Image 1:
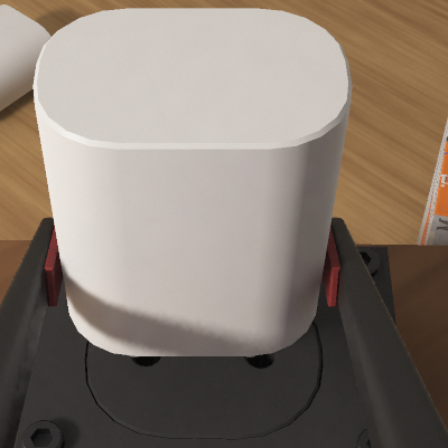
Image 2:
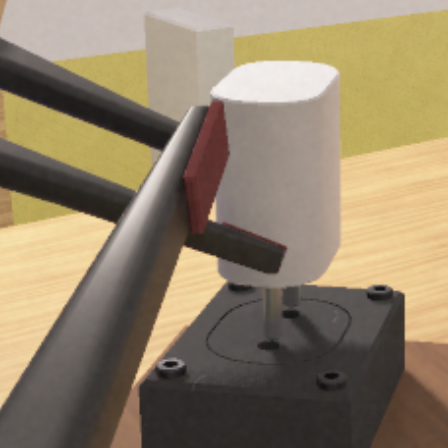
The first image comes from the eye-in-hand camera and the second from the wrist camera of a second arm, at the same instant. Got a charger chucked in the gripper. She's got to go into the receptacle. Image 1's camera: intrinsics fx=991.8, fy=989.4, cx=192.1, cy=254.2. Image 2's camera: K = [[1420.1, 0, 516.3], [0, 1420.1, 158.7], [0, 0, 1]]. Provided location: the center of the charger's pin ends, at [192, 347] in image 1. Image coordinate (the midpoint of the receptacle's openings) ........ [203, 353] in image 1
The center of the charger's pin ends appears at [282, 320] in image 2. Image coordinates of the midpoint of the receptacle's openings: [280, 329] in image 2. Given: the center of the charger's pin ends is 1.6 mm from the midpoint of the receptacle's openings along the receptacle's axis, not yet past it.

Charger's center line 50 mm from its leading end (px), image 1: [192, 128]
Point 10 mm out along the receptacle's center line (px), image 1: [202, 319]
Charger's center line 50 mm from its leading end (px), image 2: [278, 120]
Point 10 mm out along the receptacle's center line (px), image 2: [279, 290]
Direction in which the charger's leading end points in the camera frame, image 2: [-0.03, 0.95, 0.31]
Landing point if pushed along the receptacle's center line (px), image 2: [282, 326]
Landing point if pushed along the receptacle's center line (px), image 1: [192, 352]

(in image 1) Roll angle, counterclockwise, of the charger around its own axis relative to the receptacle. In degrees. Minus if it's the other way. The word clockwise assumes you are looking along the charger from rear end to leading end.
2

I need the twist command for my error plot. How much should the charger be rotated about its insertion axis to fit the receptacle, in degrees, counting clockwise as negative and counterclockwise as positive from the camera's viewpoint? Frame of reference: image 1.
-2°

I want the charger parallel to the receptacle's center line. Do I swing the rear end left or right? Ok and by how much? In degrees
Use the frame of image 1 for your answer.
Left, 1°

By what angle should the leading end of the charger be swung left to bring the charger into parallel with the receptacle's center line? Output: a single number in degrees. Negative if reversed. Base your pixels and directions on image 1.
-1

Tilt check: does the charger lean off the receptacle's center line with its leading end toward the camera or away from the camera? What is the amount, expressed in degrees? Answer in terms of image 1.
0°

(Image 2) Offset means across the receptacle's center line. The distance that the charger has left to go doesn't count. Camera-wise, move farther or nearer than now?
Nearer

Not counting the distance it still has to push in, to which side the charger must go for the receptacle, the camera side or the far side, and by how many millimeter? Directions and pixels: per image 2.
To the camera side, 1.7 mm.

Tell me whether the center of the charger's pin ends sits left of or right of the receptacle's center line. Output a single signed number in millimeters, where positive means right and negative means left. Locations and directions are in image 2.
0.6
